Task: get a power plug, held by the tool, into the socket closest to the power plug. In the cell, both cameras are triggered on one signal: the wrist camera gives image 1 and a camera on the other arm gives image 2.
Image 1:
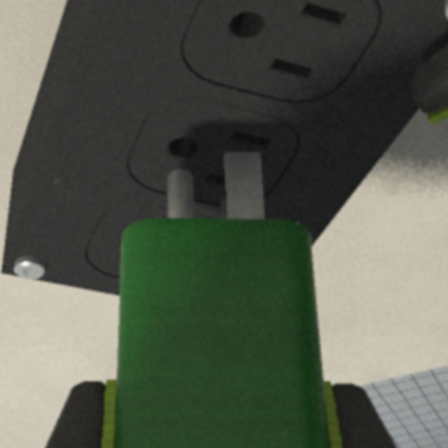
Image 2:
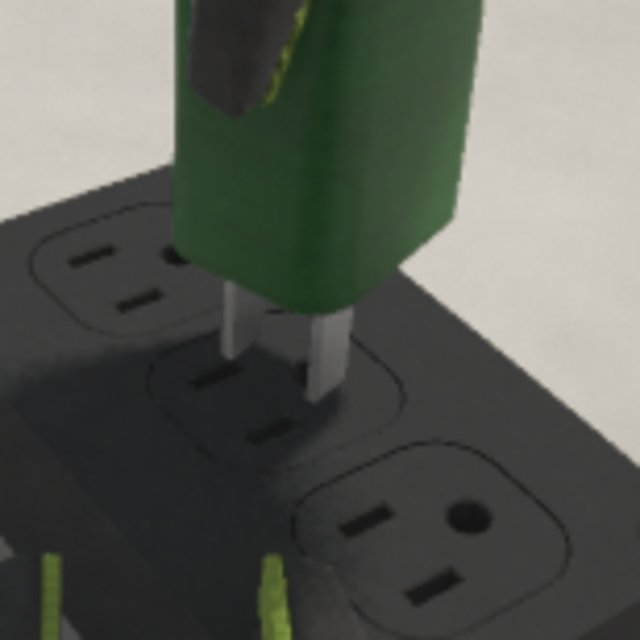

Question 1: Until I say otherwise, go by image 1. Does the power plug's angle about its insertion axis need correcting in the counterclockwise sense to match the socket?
No.

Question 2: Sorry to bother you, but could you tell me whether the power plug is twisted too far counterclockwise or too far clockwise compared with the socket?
Counterclockwise

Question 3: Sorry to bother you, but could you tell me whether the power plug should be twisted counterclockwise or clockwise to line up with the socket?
Clockwise

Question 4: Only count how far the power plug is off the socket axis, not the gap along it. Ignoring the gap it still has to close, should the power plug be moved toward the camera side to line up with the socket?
No

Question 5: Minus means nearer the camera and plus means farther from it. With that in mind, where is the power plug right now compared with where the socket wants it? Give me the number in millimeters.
-4 mm
